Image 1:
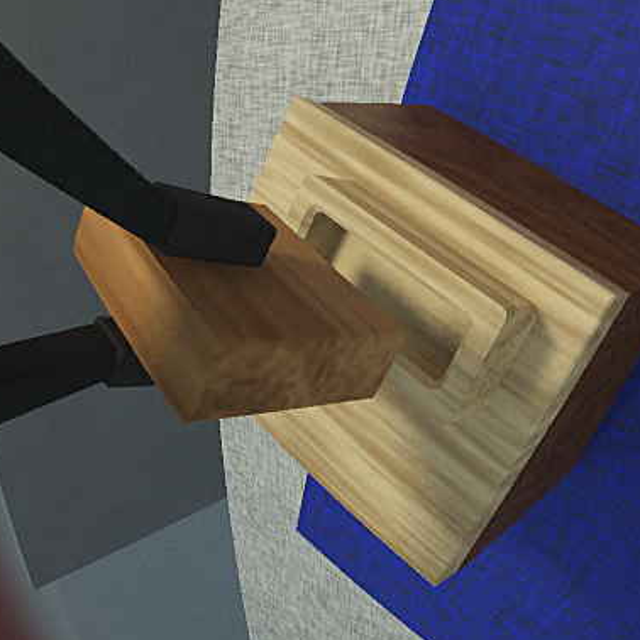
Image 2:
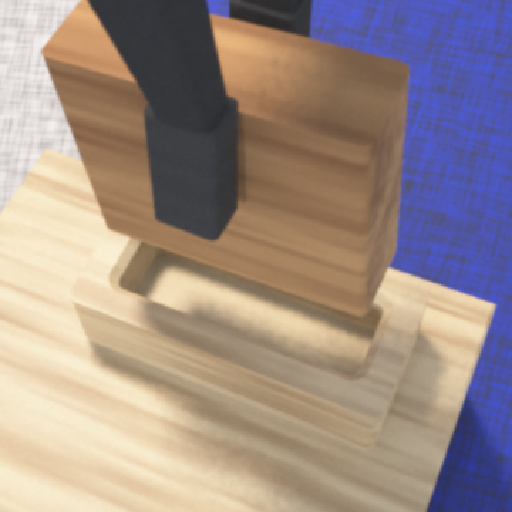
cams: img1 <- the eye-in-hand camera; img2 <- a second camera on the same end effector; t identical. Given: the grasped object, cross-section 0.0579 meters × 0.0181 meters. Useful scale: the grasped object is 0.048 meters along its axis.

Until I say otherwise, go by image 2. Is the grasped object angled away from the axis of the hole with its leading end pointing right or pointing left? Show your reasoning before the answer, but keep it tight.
Leading end at [246, 236]
10 mm back along its center line: [242, 206]
If it were straight, that would be at [245, 207]
The difference has a component of 3.4 px left
At about 5.18 px/mm, that's 3.4 / 5.18 = 0.7 mm
Its rear end leans asin(0.7 / 10) = 4° that way, so its leading end points right
=> Right
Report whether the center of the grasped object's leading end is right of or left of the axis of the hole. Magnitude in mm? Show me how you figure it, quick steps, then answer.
Leading end at [246, 236], hole at [248, 292]
Gap along the axis ≈ 23.1 mm
Pushed straight in, it lands at [249, 292]
Its miss has a component of 1.1 px right
Scale that way ≈ 4.46 px/mm
Offset = 1.1 / 4.46 = 0.2 mm
=> Right, 0.2 mm
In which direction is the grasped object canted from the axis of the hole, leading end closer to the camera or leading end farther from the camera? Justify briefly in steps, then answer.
Leading end at [246, 236]
10 mm back along its center line: [242, 206]
If it were straight, that would be at [245, 207]
The difference has a component of 1.9 px farther from the camera
At about 4.25 px/mm, that's 1.9 / 4.25 = 0.4 mm
Its rear end leans asin(0.4 / 10) = 2° that way, so its leading end points closer to the camera
=> Closer
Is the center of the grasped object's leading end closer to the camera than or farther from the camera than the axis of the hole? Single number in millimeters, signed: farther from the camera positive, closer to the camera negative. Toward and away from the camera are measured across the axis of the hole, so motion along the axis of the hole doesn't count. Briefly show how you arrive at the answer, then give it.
Image 2: leading end at [246, 236], hole at [248, 292]
Image 1: leading end at [311, 294], hole at [369, 291]
Let g be the gap along the axis, d the offset away from image 2's camera, and s the offset to the right in image 2
s ≈ 0.2 mm
In image 2 it looks 11.3 mm out along the axis: 0.5 g + 0.87 d = 11.3
In image 1 it looks 13.8 mm out along the axis: 0.61 g - 0.1 d - 0.79 s = 13.8
Solving: g = 22.9 mm, d = -0.1 mm
=> -0.1
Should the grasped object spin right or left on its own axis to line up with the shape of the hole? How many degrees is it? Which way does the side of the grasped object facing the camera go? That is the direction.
Right, 1 degree
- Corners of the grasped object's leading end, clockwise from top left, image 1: [263, 202], [408, 334], [371, 401], [236, 262]
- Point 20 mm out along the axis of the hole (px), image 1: [318, 293]
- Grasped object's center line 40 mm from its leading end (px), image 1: [167, 287]
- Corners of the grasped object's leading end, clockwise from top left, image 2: [144, 164], [398, 245], [365, 318], [103, 227]
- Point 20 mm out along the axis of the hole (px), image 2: [246, 244]
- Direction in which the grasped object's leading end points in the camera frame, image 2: [0.11, 0.55, 0.83]
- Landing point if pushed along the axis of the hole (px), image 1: [369, 292]
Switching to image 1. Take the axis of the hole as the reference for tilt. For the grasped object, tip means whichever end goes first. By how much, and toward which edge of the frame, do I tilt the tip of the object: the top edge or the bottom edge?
3° toward the top edge
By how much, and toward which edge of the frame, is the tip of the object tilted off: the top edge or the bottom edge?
3° toward the bottom edge
